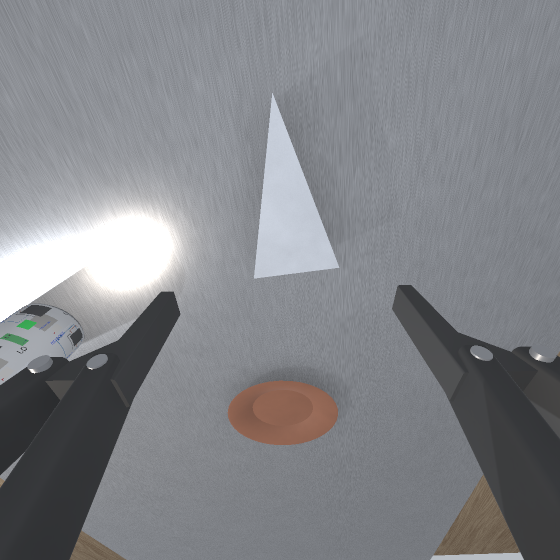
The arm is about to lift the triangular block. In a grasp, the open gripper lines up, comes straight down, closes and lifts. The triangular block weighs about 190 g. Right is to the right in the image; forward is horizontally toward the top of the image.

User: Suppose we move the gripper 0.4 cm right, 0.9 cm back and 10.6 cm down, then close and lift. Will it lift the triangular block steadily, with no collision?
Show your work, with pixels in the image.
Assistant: Open fingertips: [233, 232] and [344, 229]
Their height above the table: 4.8 cm
Way in: clear.
Between the pads: nothing. They close 0.4 cm short of it.
Answer: No
